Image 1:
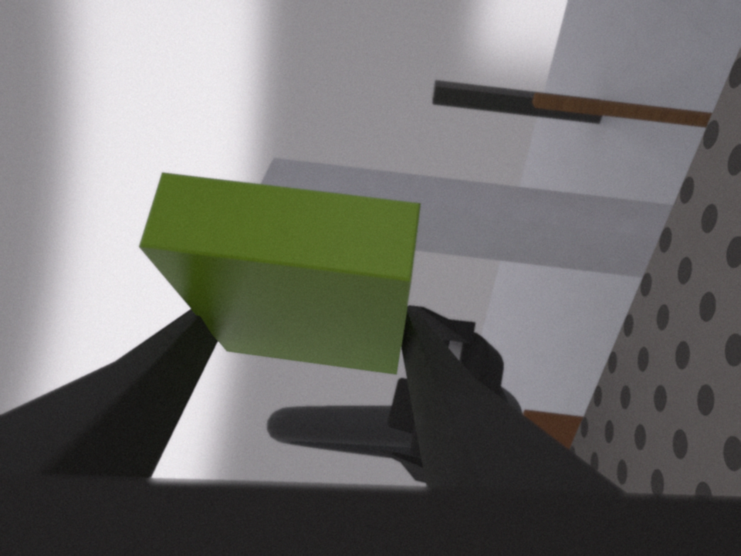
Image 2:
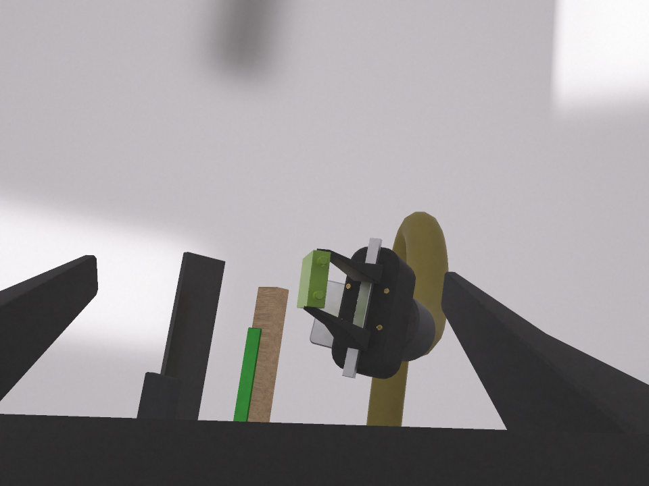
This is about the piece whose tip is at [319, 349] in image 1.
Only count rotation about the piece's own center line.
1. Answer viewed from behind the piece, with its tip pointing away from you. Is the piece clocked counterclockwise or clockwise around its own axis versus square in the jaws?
Clockwise

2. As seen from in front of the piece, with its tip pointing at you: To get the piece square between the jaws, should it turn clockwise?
Yes

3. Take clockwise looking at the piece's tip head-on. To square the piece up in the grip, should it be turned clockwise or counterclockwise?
Clockwise

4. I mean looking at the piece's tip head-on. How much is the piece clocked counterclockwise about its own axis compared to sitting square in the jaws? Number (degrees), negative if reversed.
6
